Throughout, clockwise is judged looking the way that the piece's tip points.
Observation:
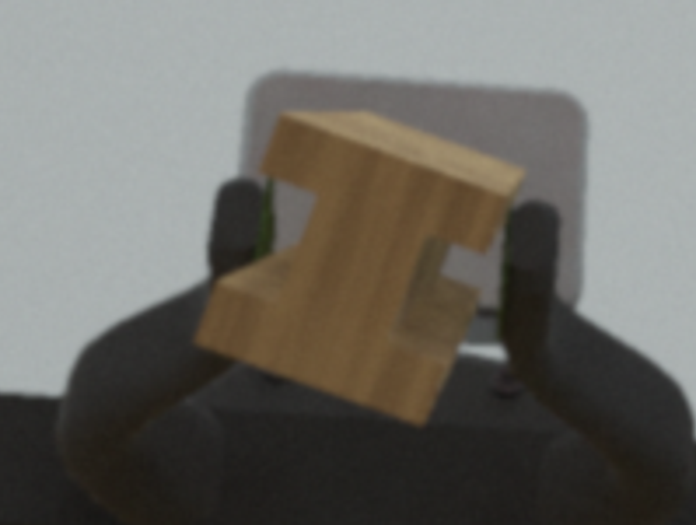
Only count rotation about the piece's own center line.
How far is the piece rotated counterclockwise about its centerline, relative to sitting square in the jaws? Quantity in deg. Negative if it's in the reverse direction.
15
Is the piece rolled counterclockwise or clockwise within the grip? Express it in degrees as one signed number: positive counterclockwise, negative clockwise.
15
